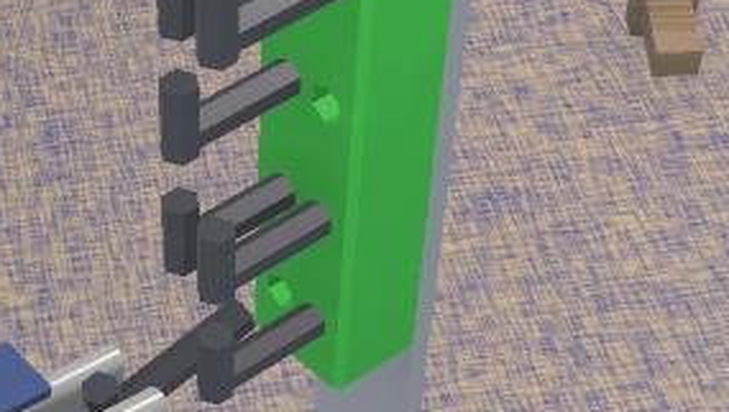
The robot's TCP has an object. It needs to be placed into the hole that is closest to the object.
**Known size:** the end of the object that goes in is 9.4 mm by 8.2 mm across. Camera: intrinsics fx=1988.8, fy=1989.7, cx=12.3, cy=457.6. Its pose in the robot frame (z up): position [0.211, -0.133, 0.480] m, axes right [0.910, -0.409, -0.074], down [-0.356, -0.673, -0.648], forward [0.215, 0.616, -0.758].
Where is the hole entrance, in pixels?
(279, 291)
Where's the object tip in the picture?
(245, 311)
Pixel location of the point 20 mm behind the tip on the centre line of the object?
(182, 359)
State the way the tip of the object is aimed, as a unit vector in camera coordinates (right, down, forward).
[0.79, -0.61, 0.07]
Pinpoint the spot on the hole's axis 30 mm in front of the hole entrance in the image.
(186, 346)
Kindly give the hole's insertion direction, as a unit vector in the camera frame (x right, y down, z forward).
[0.81, -0.48, 0.33]
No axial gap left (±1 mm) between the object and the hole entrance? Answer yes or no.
no
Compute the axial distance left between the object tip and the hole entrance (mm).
11
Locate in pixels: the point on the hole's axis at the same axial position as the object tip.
(245, 311)
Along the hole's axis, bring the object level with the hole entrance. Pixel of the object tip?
(279, 291)
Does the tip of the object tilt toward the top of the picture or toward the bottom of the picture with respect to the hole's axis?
up
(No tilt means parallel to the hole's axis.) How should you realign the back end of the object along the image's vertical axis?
Tilt it up
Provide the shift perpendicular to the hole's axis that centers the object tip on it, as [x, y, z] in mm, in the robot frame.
[0.0, 0.0, 0.1]
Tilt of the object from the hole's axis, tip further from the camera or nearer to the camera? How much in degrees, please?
15° nearer
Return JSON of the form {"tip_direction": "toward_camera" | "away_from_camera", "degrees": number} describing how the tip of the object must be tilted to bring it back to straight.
{"tip_direction": "away_from_camera", "degrees": 15}
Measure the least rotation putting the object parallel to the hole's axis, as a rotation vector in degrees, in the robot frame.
[-3, 16, 4]
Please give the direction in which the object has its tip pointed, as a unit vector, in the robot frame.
[0.95, 0.13, 0.28]
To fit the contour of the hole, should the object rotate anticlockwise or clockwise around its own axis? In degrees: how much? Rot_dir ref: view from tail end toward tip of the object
Hard to tell from this view: probably between 14° clockwise and 18° anticlockwise. A closer look or another angle would help.
